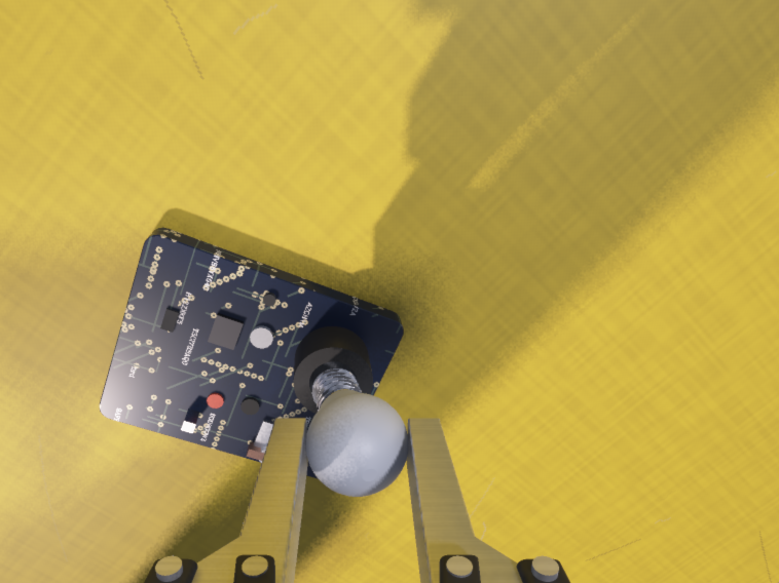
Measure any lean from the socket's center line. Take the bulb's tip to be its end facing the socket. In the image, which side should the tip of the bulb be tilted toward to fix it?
Right

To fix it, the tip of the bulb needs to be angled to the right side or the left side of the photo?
It needs to be angled to the right side.

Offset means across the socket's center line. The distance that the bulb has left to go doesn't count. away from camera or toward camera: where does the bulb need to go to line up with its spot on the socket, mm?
toward camera, 0.7 mm

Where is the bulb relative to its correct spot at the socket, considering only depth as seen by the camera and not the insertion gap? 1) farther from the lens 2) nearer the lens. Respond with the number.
1
